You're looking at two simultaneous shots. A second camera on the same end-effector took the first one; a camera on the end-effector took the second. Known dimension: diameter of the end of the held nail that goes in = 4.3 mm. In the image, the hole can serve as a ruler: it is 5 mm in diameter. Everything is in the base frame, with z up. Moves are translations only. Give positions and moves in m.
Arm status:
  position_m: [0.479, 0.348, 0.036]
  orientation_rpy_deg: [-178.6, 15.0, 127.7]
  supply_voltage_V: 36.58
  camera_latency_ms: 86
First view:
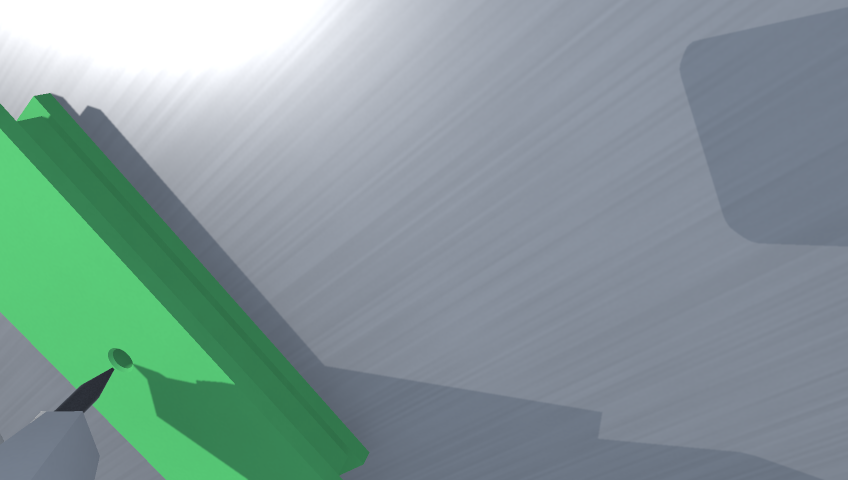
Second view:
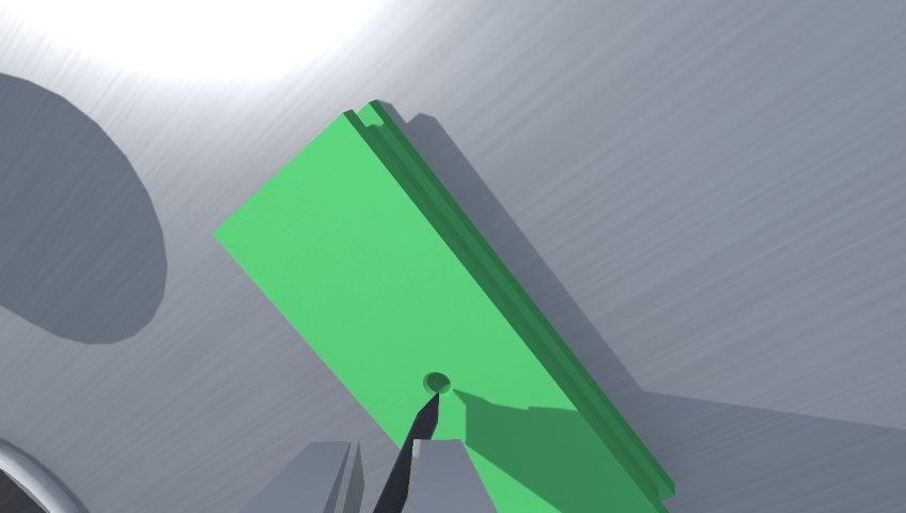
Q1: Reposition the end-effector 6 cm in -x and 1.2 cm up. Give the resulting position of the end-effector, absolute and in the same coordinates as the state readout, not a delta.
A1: [0.419, 0.348, 0.048]

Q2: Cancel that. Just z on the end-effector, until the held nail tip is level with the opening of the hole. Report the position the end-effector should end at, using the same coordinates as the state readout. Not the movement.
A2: [0.479, 0.348, 0.033]

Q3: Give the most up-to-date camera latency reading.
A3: 86 ms
